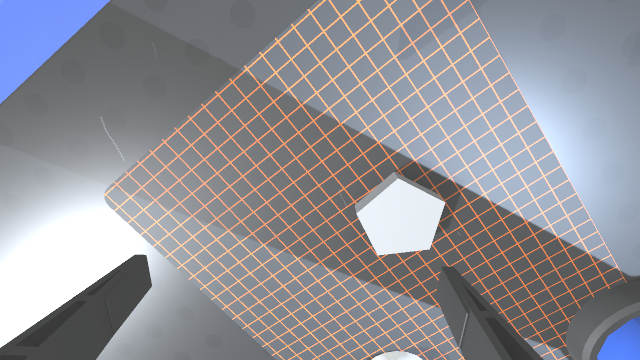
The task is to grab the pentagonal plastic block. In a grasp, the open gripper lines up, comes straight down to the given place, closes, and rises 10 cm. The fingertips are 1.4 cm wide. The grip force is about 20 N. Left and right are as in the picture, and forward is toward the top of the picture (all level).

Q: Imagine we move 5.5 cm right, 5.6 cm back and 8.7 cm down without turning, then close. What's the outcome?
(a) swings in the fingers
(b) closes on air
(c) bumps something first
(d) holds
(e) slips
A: b

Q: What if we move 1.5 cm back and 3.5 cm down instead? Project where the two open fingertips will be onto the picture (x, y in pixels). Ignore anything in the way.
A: [192, 252] and [411, 261]

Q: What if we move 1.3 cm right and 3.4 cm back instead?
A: [196, 339] and [460, 350]

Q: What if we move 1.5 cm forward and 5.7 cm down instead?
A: [200, 180] and [406, 188]

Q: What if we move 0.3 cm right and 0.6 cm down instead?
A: [163, 261] and [440, 272]

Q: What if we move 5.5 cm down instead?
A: [202, 208] and [405, 215]

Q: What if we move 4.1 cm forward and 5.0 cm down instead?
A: [187, 135] and [415, 143]

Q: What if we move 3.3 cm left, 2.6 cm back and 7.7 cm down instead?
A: [168, 229] and [340, 236]

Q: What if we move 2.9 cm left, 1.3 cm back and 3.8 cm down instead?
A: [137, 245] and [352, 253]
